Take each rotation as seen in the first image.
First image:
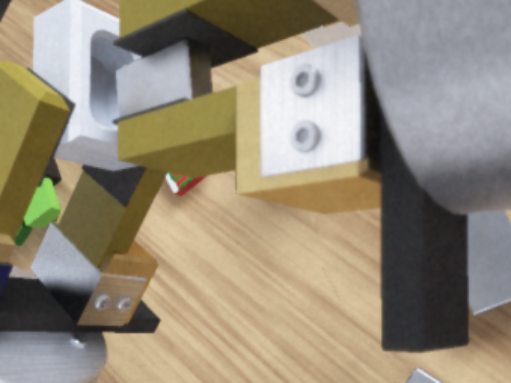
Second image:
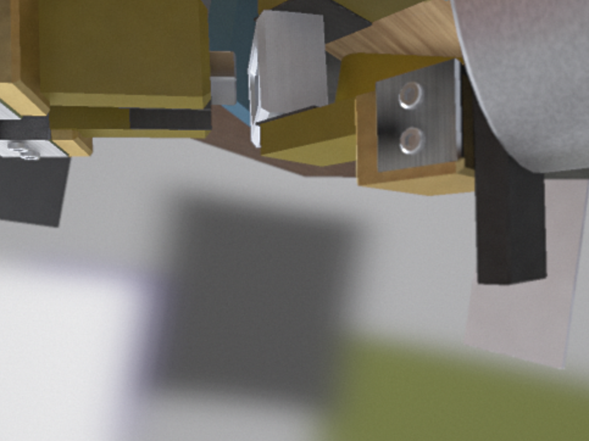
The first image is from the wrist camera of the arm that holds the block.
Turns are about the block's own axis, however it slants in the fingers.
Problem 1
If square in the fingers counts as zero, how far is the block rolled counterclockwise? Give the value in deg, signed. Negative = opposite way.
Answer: 4
